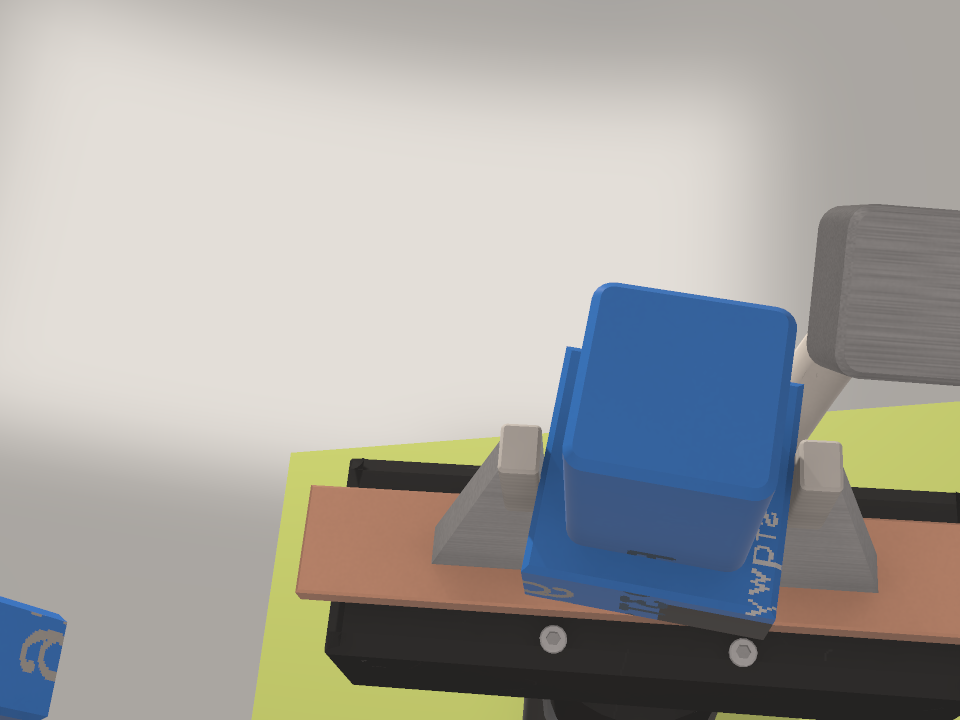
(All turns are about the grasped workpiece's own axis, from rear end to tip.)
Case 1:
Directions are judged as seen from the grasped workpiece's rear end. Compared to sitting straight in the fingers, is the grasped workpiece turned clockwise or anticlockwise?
anticlockwise

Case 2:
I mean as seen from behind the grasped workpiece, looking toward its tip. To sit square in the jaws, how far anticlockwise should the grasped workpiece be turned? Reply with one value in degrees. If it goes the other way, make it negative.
-7
